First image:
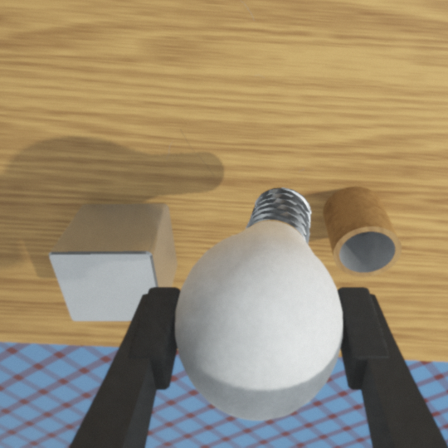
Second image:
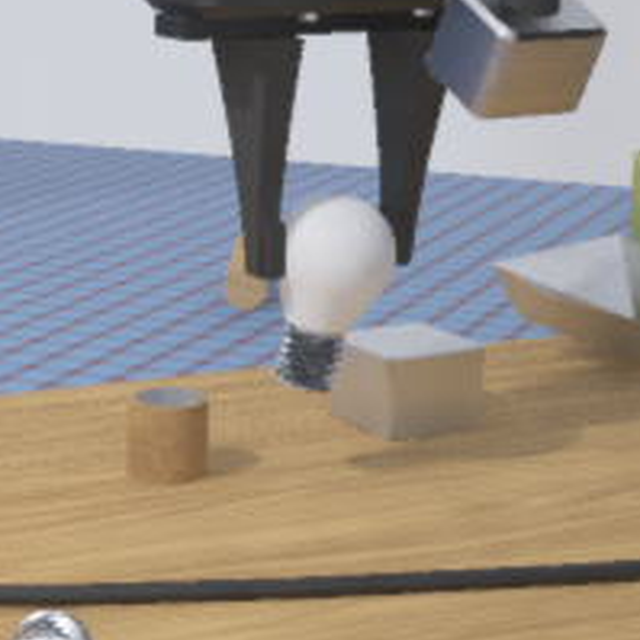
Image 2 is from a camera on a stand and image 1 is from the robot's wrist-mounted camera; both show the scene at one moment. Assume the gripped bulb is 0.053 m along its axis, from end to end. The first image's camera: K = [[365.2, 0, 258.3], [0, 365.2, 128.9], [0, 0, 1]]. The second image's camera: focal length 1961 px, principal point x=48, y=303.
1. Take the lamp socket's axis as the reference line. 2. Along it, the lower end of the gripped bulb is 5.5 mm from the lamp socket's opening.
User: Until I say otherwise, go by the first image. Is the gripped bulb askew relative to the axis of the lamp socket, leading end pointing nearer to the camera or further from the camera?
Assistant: further
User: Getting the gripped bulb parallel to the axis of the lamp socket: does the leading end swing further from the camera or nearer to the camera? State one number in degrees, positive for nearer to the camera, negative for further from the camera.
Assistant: 7
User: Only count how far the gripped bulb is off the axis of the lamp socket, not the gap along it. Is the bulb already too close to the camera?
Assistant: Yes
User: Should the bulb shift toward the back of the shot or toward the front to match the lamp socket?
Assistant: Toward the back
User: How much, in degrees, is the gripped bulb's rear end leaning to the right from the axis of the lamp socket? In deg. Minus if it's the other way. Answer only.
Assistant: -9
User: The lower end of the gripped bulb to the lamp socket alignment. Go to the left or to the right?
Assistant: right
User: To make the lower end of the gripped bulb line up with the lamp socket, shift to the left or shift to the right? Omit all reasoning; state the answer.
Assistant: right
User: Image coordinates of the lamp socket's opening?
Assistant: x=367, y=252
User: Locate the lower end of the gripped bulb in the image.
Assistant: x=282, y=210
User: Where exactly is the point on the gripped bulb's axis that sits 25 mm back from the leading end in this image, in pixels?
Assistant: x=268, y=272
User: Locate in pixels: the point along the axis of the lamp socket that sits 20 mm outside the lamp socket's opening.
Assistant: x=385, y=305
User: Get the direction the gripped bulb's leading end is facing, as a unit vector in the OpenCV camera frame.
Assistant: [0.19, -0.37, 0.91]
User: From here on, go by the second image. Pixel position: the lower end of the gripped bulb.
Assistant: x=301, y=384
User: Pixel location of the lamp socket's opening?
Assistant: x=167, y=396
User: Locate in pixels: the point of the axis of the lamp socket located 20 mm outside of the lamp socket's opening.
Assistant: x=168, y=326
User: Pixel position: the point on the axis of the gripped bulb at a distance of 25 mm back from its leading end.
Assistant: x=323, y=297
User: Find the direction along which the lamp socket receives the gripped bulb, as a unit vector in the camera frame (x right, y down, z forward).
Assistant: [0.01, 0.97, 0.23]
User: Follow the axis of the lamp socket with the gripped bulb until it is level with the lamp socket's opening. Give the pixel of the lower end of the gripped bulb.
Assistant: x=301, y=404
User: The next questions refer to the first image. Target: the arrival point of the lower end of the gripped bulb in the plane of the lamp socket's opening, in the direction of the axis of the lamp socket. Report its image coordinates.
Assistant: x=281, y=198
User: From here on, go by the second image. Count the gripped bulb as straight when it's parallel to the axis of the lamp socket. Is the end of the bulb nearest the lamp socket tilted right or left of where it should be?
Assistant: left
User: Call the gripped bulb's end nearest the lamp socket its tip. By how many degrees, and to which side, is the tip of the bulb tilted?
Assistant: 12° to the left
